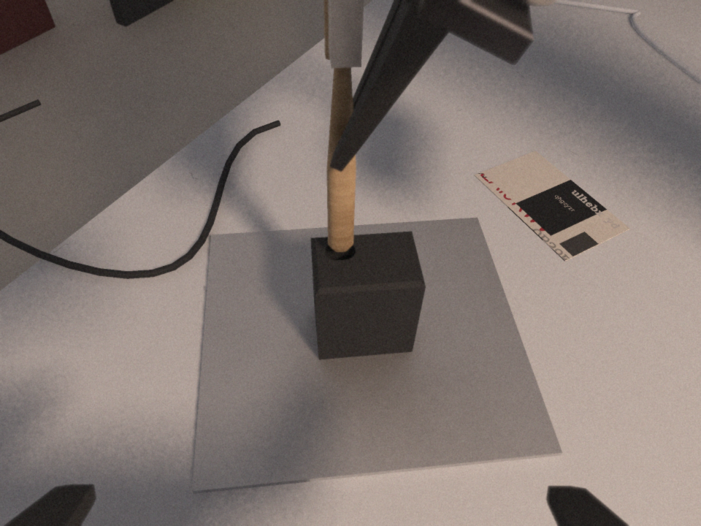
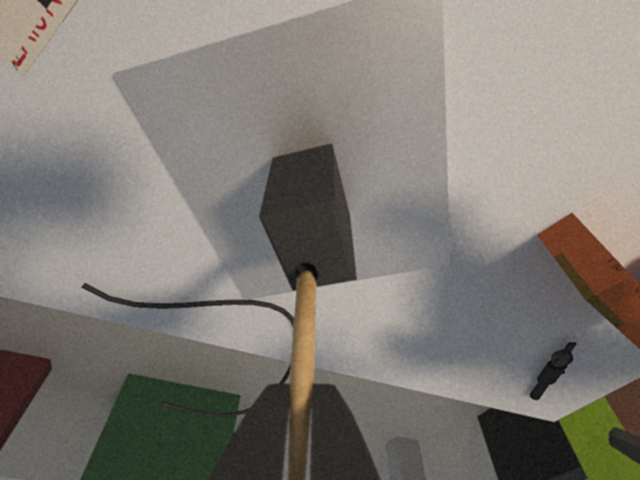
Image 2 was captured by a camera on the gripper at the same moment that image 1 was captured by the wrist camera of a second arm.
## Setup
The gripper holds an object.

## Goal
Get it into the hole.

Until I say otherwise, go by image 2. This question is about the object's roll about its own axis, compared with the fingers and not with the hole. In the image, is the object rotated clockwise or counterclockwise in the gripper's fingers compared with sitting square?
counterclockwise
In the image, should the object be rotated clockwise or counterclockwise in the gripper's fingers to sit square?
clockwise
